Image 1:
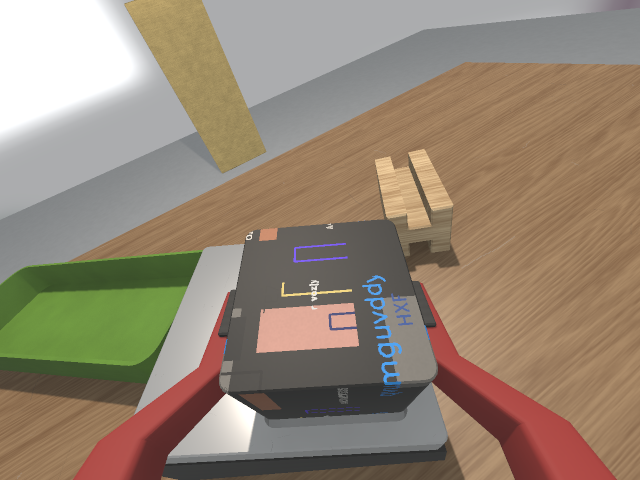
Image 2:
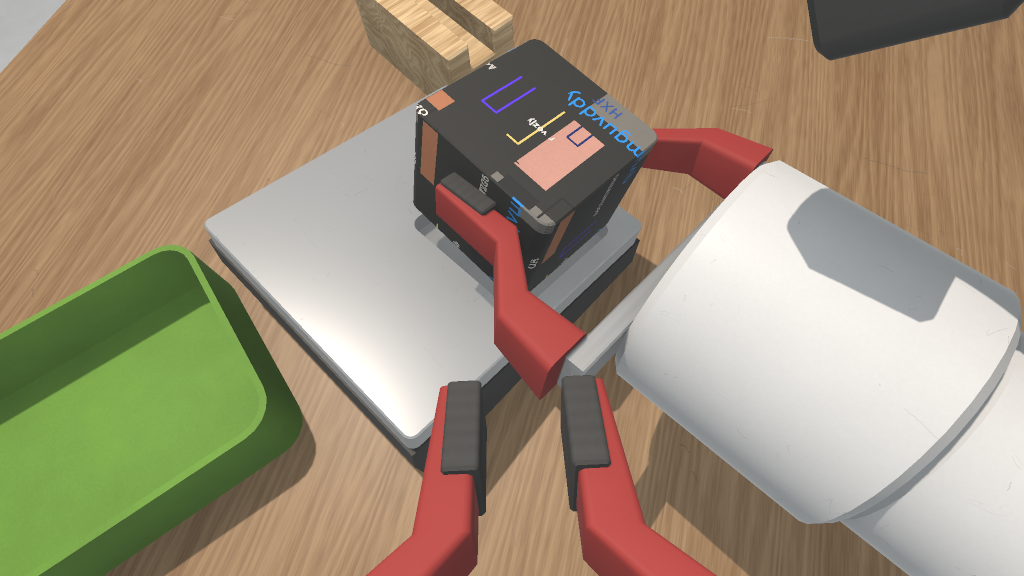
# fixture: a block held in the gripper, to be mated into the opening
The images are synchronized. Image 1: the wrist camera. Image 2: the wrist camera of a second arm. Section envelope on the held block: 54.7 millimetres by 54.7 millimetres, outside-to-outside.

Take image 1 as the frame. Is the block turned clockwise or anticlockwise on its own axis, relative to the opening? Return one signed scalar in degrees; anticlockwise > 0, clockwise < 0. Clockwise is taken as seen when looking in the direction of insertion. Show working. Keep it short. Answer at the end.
Across its leading end, its midline runs from [267, 345] to [393, 337]
Matched to the opening, that would run from [267, 345] to [393, 337]
So it's rolled about 0°
Final answer: 0
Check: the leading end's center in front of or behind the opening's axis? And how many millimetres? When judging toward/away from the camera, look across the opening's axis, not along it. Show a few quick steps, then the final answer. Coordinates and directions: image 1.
Image 1: leading end at [330, 341], opening at [331, 352]
Image 2: leading end at [513, 210], opening at [512, 226]
Let g be the gap along the axis, d the offset away from image 1's camera, and s the offset to the right in image 1
s ≈ 0.0 mm
In image 1 it looks 4.2 mm out along the axis: 0.42 g + 0.91 d = 4.2
In image 2 it looks 5.8 mm out along the axis: 0.63 g + 0.42 d + 0.65 s = 5.8
Solving: g = 8.9 mm, d = 0.5 mm
Final answer: 0.5 mm behind
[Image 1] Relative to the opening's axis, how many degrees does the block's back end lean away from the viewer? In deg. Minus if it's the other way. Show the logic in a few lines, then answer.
Leading end at [330, 341]
30 mm back along its center line: [325, 311]
If it were straight, that would be at [325, 301]
The difference has a component of 8.9 px toward the viewer
At about 2.41 px/mm, that's 8.9 / 2.41 = 3.7 mm
Its back end leans asin(3.7 / 30) = 7° that way, so its leading end points away from the viewer
Final answer: -7
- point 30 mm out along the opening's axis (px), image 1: [326, 316]
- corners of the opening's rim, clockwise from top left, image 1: [276, 304], [381, 296], [410, 420], [262, 428]
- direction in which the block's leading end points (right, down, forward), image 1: [0.08, 0.65, 0.76]
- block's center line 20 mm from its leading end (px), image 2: [524, 176]
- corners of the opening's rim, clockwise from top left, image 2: [409, 223], [509, 153], [612, 229], [516, 315]
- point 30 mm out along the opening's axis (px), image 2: [520, 170]
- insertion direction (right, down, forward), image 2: [-0.09, 0.53, 0.84]
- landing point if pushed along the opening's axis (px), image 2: [511, 225]
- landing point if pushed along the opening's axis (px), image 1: [331, 350]
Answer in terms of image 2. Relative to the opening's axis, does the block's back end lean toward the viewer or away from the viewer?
toward
